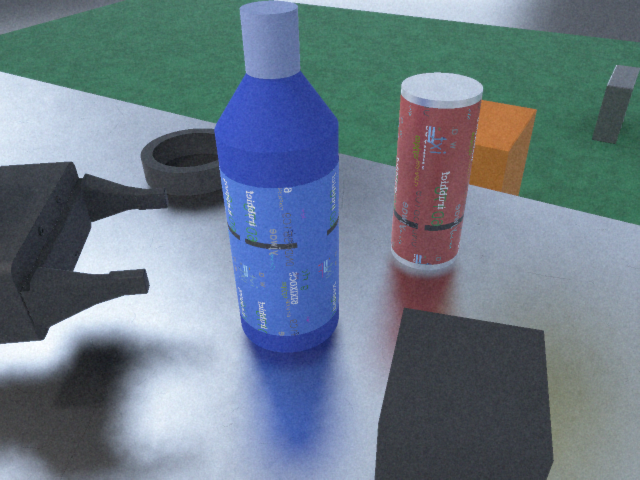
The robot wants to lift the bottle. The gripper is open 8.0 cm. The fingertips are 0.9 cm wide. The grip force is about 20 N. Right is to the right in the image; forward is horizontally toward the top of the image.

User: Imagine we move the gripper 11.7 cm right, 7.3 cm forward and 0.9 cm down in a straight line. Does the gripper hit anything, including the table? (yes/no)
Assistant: yes
